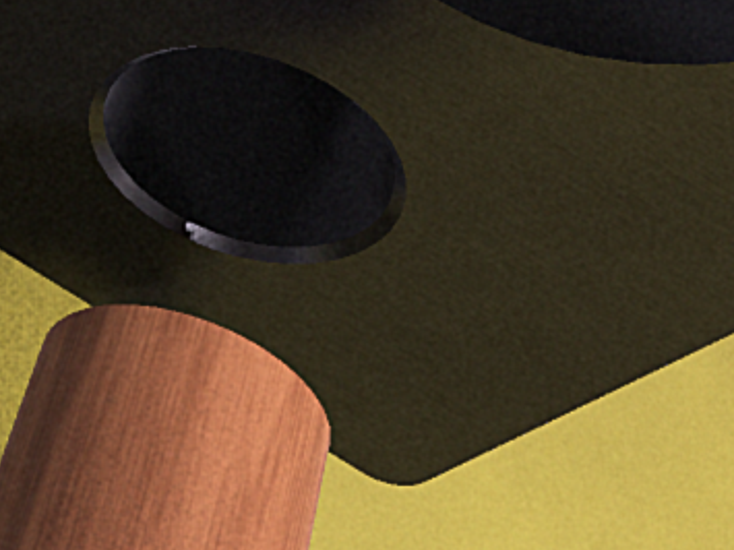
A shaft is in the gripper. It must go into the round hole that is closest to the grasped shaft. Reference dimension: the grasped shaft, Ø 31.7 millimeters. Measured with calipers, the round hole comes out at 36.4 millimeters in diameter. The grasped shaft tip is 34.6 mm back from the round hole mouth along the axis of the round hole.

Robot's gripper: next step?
It's lined up and straight, so guide it straight in.

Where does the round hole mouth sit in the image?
(241, 160)

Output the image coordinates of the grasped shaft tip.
(180, 398)

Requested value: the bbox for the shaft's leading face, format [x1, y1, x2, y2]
[41, 304, 329, 485]

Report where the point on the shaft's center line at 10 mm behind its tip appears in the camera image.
(157, 481)

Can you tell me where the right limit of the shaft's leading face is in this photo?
(326, 451)

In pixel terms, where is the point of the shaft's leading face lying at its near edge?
(203, 319)

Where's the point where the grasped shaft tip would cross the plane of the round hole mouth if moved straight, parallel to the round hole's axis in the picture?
(248, 157)

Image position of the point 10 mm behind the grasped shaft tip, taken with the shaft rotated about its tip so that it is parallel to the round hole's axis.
(157, 481)

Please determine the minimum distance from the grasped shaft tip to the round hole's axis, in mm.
1.3
